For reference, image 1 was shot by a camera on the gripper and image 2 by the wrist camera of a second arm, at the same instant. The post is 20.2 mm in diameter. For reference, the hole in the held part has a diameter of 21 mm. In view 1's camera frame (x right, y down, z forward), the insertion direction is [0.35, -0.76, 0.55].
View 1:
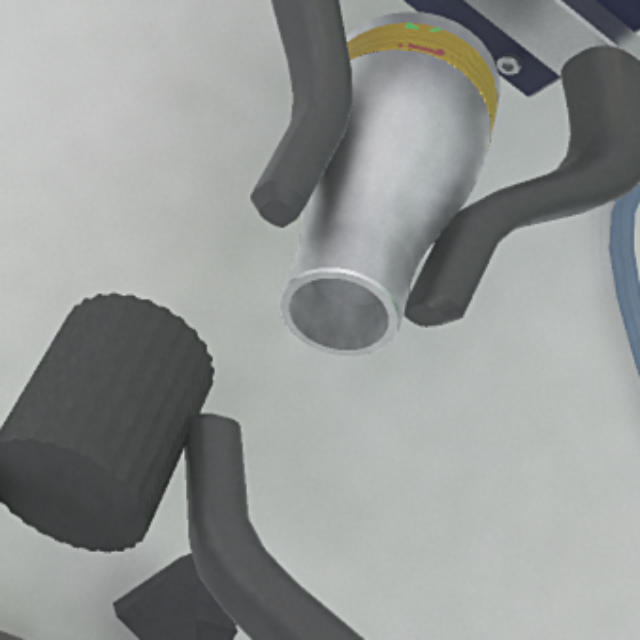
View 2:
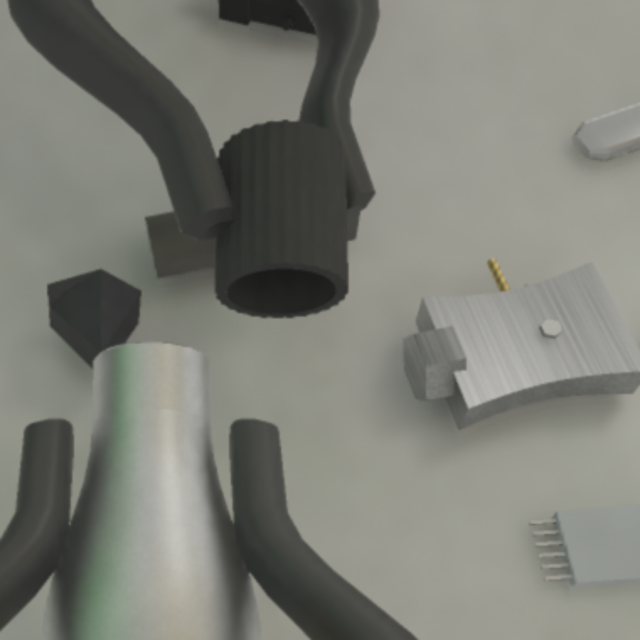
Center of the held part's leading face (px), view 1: [138, 354]
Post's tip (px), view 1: [338, 315]
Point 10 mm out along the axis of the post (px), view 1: [324, 359]
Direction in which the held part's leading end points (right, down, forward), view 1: [0.37, -0.73, 0.57]
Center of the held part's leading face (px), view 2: [281, 292]
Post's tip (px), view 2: [151, 362]
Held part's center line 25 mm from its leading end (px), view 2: [280, 179]
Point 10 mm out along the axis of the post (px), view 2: [151, 309]
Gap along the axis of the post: 19 mm
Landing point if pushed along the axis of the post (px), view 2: [285, 387]
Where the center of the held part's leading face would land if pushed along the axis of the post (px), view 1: [175, 272]
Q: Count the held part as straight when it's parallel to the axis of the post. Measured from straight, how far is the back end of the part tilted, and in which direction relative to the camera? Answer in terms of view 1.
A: 2°, toward the camera
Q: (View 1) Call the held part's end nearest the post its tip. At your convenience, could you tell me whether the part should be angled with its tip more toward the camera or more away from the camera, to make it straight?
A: Toward
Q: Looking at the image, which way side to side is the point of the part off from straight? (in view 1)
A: Right
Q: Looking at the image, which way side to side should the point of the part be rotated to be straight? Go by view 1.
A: Left
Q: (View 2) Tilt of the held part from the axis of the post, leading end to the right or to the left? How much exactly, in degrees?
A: Left, 2 deg
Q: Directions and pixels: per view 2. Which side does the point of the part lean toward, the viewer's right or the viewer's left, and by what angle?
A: The viewer's left, 2°
